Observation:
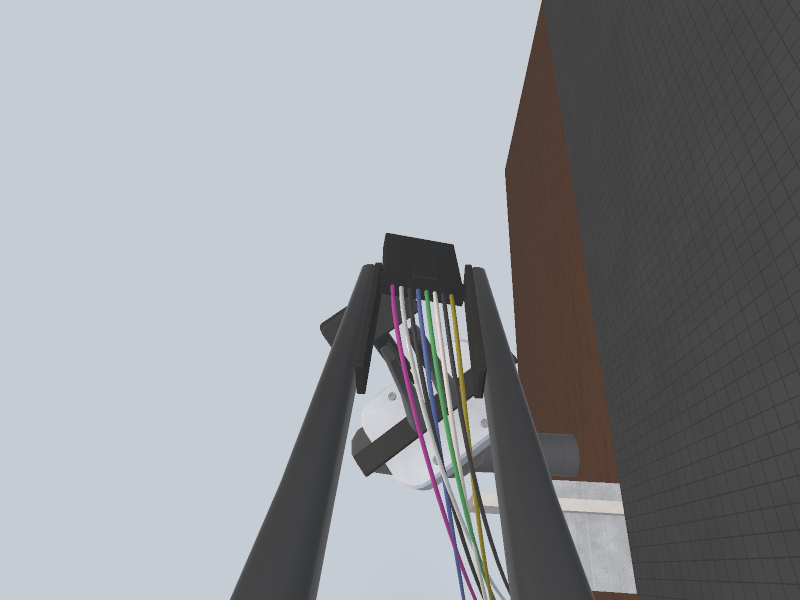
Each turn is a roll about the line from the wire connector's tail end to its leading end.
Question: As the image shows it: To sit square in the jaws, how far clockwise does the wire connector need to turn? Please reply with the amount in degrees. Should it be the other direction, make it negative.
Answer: -11

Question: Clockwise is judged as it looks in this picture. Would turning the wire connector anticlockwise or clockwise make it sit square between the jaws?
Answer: Anticlockwise

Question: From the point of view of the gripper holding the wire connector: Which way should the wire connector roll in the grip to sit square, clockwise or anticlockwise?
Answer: Anticlockwise
